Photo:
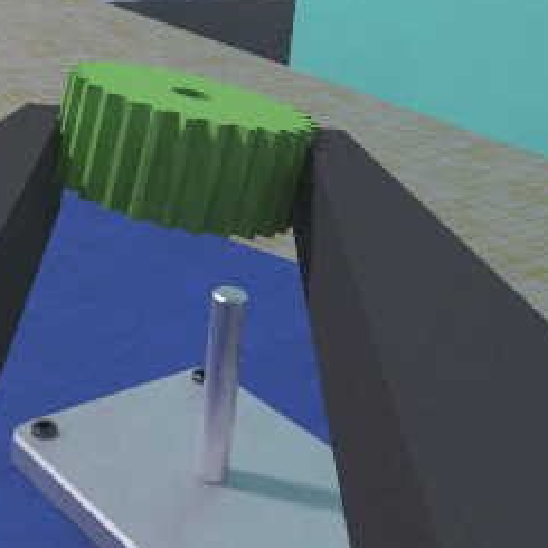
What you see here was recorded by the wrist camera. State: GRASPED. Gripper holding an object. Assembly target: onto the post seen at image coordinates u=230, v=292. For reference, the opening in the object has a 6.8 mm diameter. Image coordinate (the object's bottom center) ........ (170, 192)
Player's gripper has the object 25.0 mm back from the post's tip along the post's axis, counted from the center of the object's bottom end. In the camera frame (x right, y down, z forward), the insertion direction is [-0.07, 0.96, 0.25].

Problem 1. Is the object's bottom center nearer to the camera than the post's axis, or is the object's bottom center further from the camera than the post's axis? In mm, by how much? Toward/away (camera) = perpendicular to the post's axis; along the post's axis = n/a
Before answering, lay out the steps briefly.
Bottom at (170, 192), post at (230, 292)
Gap along the axis ≈ 25.0 mm
Pushed straight on, it lands at (158, 344)
Its miss has a component of 58.4 px nearer to the camera
Scale that way ≈ 2.71 px/mm
Offset = 58.4 / 2.71 = 21.5 mm
Final answer: nearer, 21.5 mm
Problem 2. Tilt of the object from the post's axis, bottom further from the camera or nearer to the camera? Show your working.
If it were straight, the object would be seen about 70° from end-on
It's seen about 75° from end-on
Its top leans 75 - 70 = 5° further from the camera, so its bottom points nearer to the camera
Final answer: nearer
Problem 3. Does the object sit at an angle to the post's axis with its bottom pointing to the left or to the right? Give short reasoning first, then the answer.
Bottom at (170, 192)
10 mm back along its center line: (185, 129)
If it were straight, that would be at (176, 129)
The difference has a component of 9.7 px to the right
At about 6.76 px/mm, that's 9.7 / 6.76 = 1.4 mm
Its top leans asin(1.4 / 10) = 8° that way, so its bottom points to the left
Final answer: left
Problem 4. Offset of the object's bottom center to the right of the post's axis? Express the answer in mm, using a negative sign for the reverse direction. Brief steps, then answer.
Bottom at (170, 192), post at (230, 292)
Gap along the axis ≈ 25.0 mm
Pushed straight on, it lands at (158, 344)
Its miss has a component of 67.0 px to the left
Scale that way ≈ 6.08 px/mm
Offset = 67.0 / 6.08 = 11.0 mm
Final answer: -11.0
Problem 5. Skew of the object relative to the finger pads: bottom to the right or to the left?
left
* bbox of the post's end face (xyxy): [215, 286, 245, 299]
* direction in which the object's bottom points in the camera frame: [-0.22, 0.96, 0.18]
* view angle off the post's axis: 65°
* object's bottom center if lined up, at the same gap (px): (244, 156)
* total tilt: 10°
